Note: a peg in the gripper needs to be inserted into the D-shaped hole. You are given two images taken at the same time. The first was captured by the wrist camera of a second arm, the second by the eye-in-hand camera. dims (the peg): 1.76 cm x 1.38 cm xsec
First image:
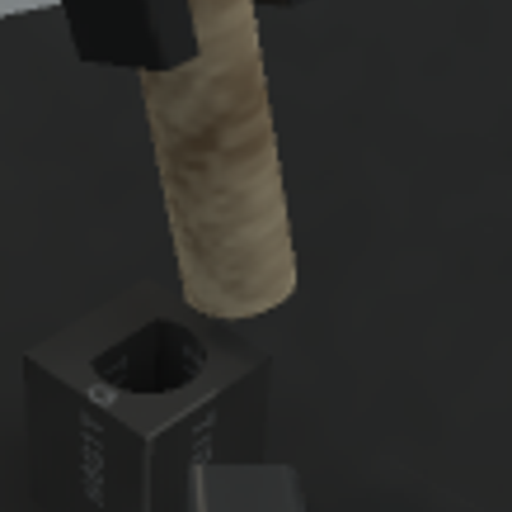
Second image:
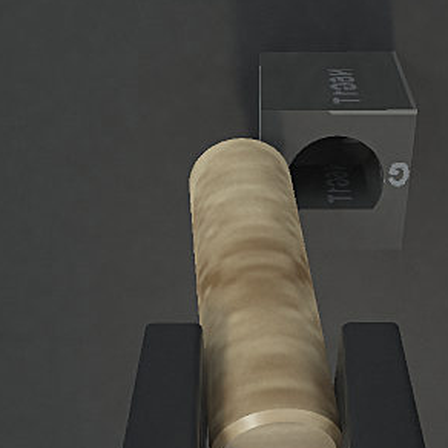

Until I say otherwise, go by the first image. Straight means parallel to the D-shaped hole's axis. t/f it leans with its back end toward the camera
false

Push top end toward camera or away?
toward

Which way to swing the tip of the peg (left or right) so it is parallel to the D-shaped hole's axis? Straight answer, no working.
Left

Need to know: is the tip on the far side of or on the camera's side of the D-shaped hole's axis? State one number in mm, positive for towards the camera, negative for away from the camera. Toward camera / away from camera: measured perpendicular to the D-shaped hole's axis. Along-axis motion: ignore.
-10.4

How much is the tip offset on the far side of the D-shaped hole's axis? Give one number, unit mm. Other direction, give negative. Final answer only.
10.4
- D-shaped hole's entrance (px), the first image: x=147, y=354
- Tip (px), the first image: x=241, y=289
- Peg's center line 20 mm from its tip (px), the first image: x=221, y=180
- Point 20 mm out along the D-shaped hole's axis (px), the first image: x=149, y=249
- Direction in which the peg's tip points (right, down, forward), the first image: [0.22, 0.68, 0.70]
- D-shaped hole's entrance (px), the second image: x=334, y=183
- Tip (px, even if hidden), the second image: x=239, y=179
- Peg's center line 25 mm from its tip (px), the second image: x=252, y=273
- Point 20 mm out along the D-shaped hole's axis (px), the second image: x=342, y=237
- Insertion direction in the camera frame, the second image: [0.01, -0.64, 0.77]
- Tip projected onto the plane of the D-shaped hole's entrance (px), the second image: x=239, y=166
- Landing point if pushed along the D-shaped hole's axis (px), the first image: x=239, y=316
